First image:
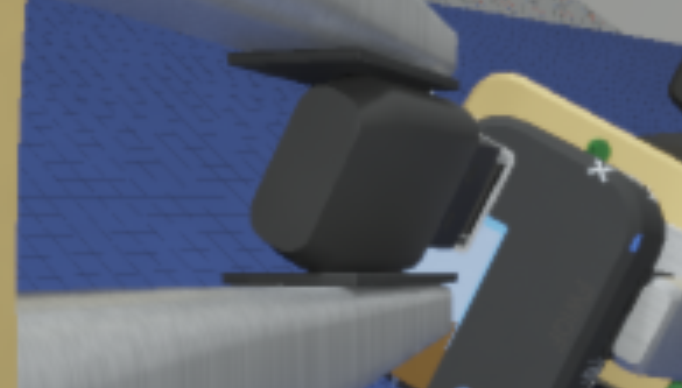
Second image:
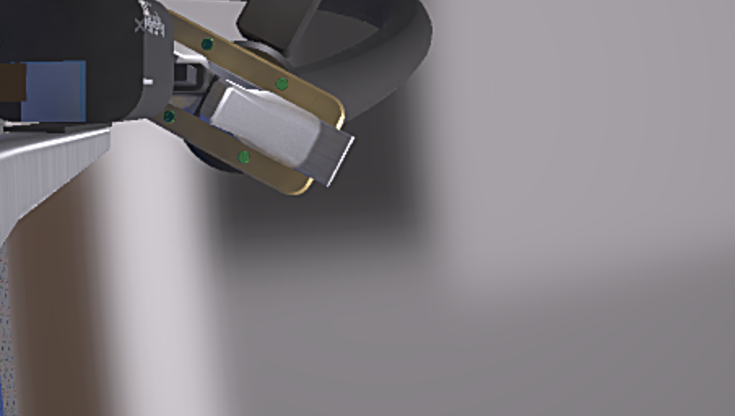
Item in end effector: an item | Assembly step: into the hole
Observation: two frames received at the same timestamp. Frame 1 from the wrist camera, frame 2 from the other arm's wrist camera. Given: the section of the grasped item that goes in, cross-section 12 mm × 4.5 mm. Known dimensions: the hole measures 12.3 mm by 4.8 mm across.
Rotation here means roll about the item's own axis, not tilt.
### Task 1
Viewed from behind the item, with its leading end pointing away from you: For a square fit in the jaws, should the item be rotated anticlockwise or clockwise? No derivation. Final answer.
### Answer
Anticlockwise
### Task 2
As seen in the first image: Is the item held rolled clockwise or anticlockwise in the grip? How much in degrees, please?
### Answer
Clockwise, 28°
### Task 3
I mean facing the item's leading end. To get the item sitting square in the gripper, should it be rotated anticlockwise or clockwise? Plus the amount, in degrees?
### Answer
Clockwise, 28°
